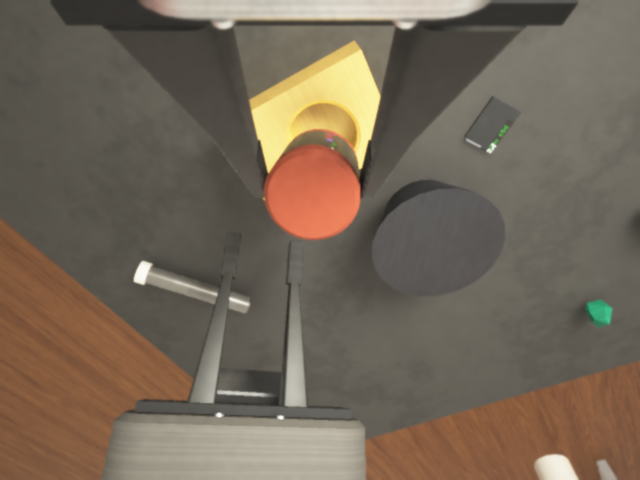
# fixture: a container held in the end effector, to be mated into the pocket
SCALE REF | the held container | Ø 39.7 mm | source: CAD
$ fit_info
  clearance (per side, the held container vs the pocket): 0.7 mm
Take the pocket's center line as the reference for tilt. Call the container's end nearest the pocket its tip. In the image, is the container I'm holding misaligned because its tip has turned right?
Yes
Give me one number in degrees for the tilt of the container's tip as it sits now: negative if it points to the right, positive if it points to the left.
-5°
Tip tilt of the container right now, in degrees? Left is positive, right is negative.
-5°
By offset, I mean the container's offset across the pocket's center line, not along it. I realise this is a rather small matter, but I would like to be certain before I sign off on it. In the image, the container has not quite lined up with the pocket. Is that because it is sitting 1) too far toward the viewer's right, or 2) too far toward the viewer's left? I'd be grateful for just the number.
2
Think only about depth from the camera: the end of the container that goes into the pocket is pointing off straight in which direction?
Away from the camera
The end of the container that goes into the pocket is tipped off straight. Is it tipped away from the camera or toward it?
away
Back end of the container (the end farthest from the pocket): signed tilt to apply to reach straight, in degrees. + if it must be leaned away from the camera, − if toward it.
8°
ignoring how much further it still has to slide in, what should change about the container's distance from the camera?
make it closer
